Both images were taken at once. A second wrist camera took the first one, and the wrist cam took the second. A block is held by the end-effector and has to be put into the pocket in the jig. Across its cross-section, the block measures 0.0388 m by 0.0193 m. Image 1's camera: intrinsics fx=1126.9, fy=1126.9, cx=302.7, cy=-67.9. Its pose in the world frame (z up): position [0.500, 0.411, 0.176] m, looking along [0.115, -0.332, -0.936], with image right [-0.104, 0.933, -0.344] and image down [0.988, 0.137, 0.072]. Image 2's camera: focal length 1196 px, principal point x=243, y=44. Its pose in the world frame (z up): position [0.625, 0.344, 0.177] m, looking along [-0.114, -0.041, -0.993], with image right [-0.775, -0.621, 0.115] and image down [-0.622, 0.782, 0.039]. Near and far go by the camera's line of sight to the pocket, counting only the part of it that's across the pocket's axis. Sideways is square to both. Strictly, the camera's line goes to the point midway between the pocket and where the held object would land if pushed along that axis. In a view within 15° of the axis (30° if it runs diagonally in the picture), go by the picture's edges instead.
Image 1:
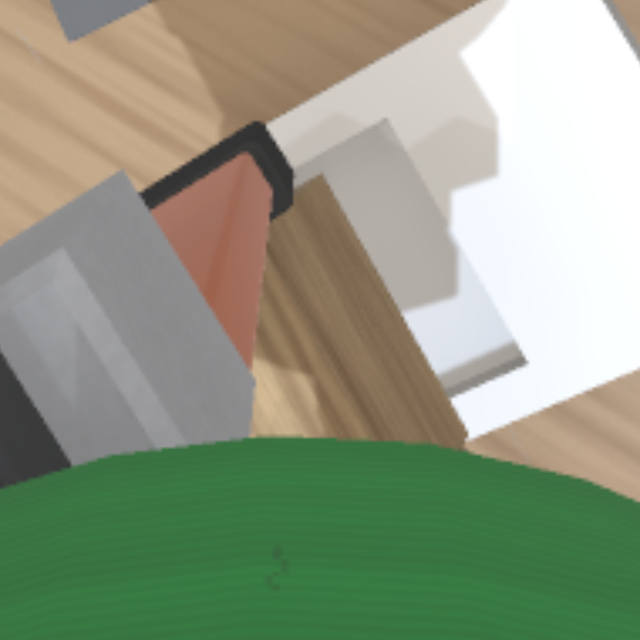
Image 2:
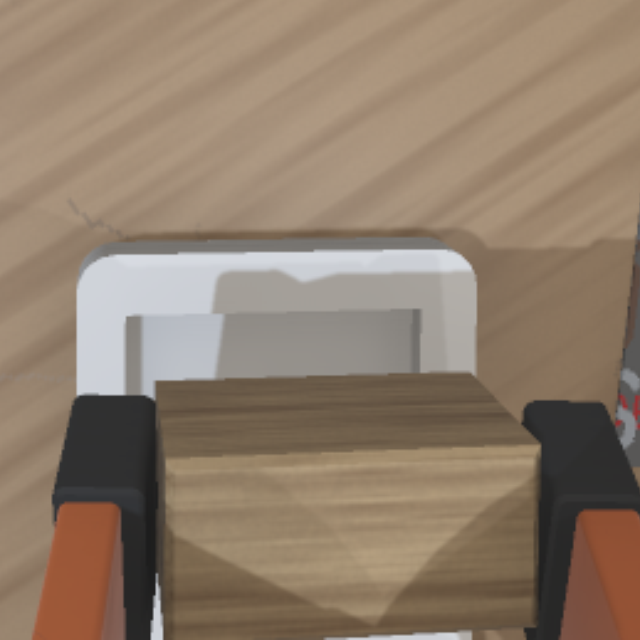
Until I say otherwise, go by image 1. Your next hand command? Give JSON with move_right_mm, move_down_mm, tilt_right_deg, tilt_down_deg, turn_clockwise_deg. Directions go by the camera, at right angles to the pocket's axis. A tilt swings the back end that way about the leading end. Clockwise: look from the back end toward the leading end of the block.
{"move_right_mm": 1.3, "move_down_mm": 0.6, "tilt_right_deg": 0, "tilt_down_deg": 0, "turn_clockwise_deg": 0}
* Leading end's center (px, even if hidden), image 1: x=338, y=326
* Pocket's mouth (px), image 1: x=395, y=269
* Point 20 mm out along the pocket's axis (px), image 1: x=357, y=319
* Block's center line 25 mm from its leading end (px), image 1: x=270, y=412
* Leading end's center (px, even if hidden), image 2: x=312, y=451
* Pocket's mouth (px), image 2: x=274, y=392
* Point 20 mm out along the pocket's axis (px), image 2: x=297, y=443
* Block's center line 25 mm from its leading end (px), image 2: x=354, y=543
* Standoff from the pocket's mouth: 24.5 mm
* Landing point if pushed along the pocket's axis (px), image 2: x=283, y=386
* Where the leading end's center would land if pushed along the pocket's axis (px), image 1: x=387, y=264
